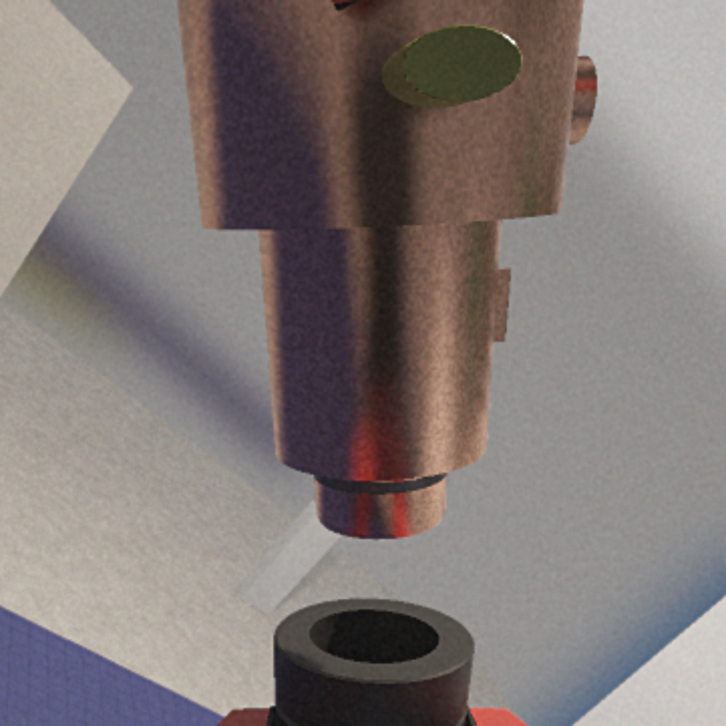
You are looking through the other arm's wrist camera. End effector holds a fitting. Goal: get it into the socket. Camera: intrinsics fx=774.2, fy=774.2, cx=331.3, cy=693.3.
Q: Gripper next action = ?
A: Swing the fitting's back end 3.4 degrees right and 4.8 degrees away from the camera, pivoting on its tip. Shift the fitting 5.3 mm away from the camera. Then push it straight in.
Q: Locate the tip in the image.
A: [380, 516]
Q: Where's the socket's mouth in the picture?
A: [374, 634]
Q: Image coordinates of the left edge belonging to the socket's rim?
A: [309, 631]
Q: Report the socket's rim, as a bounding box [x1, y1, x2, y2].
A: [309, 609, 439, 663]
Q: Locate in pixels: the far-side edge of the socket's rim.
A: [375, 609]
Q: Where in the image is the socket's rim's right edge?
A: [439, 638]
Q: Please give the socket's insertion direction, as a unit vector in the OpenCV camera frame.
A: [-0.03, 0.88, 0.48]
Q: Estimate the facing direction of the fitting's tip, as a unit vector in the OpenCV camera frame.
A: [0.04, 0.84, 0.55]
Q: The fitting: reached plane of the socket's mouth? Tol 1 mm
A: no
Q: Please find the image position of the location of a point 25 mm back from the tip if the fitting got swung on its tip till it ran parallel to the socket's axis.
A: [390, 338]
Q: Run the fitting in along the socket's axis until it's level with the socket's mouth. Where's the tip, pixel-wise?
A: [372, 647]
